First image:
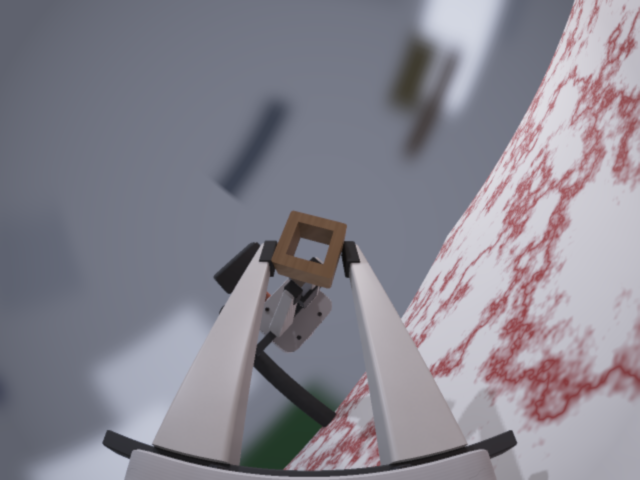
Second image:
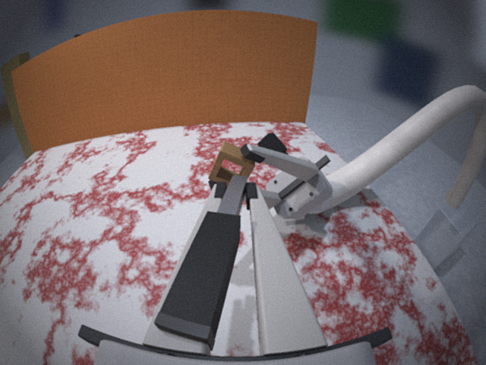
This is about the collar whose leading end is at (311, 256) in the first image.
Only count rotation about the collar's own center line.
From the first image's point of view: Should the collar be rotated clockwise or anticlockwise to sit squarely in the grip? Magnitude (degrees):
Anticlockwise, 17°

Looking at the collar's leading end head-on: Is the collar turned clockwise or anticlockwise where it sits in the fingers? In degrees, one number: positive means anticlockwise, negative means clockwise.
17

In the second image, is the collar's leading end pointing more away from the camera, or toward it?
Toward

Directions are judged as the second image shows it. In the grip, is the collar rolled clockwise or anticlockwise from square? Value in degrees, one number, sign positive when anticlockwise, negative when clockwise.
17
